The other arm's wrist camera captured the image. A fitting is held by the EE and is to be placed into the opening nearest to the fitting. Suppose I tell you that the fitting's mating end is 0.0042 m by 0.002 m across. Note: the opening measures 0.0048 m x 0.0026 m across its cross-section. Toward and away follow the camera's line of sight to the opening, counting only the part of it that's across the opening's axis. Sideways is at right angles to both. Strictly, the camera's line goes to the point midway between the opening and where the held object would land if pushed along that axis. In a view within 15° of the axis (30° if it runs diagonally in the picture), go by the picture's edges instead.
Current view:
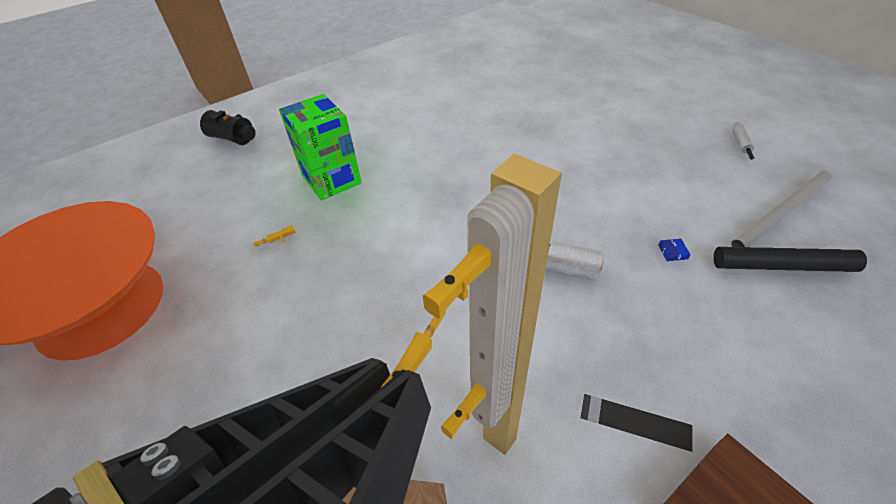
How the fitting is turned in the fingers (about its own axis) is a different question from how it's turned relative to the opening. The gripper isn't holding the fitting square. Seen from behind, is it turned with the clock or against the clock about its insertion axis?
It's turned with the clock.
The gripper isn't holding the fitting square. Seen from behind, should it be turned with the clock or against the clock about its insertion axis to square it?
It should be turned against the clock.
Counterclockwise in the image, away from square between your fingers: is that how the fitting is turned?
No
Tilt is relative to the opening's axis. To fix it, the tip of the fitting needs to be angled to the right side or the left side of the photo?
It needs to be angled to the right side.
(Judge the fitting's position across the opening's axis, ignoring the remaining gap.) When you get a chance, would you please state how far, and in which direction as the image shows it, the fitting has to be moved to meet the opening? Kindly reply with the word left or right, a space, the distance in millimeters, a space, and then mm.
right 8.9 mm
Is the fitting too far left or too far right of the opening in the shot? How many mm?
Left, 8.9 mm
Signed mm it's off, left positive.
8.9 mm
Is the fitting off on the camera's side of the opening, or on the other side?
the camera's side
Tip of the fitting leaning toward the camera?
No
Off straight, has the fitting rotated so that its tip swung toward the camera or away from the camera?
Away from the camera
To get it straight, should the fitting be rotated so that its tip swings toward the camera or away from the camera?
Toward the camera
